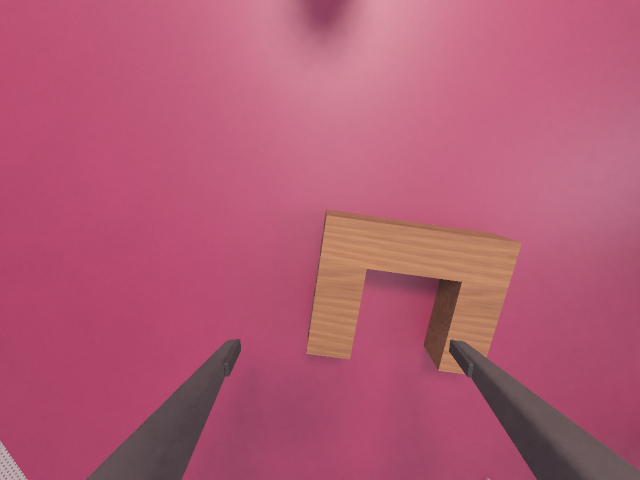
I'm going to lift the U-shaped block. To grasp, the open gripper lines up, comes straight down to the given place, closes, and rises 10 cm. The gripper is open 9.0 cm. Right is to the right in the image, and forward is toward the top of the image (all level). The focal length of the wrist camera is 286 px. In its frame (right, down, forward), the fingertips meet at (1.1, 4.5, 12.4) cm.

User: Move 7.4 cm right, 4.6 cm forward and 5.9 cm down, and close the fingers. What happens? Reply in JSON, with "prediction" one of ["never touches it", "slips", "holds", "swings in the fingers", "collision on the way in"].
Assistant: {"prediction": "collision on the way in"}
